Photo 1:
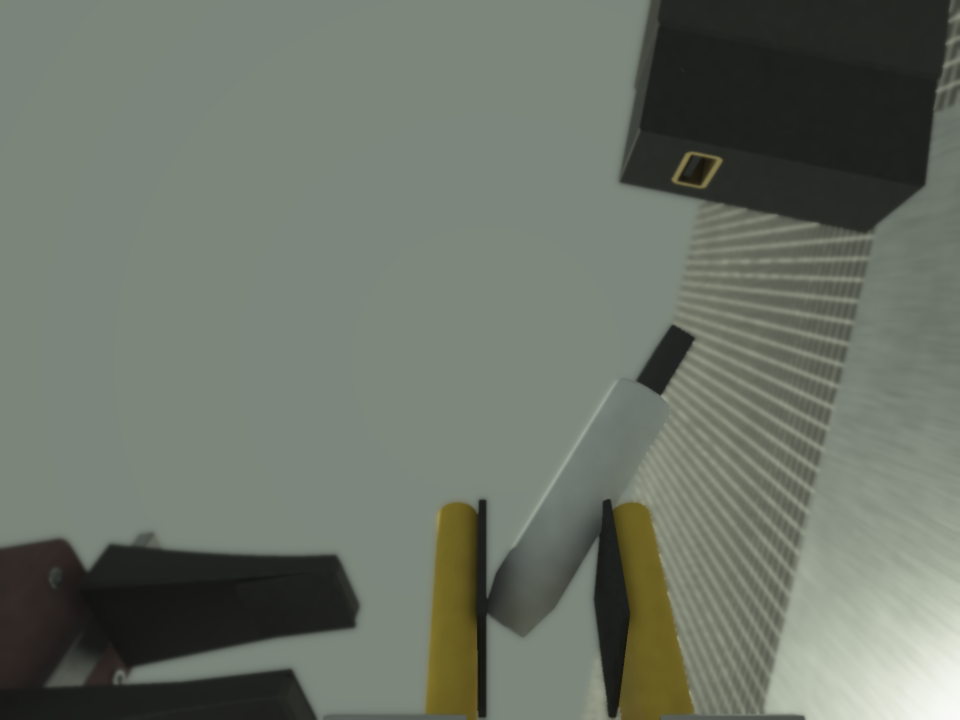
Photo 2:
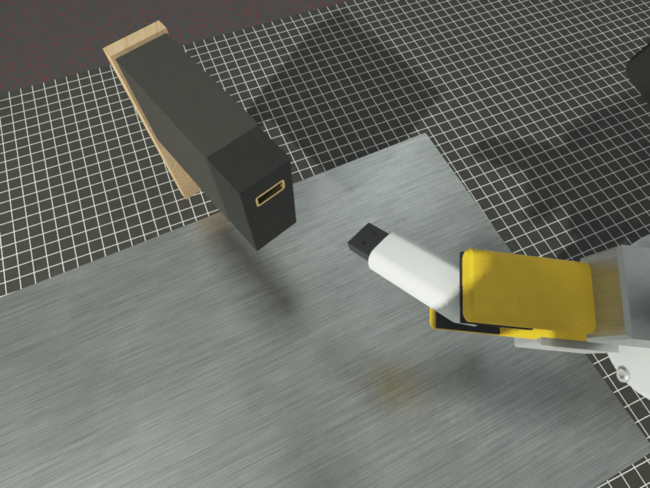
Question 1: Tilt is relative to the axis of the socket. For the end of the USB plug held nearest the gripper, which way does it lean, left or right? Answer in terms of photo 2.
right

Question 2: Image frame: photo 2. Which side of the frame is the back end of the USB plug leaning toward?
Right

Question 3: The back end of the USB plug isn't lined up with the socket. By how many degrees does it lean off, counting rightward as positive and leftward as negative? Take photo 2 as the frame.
+11°

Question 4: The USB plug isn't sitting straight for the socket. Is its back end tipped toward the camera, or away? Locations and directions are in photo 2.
Toward

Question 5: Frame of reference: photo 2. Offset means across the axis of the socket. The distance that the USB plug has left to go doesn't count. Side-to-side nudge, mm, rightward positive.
-13.0 mm
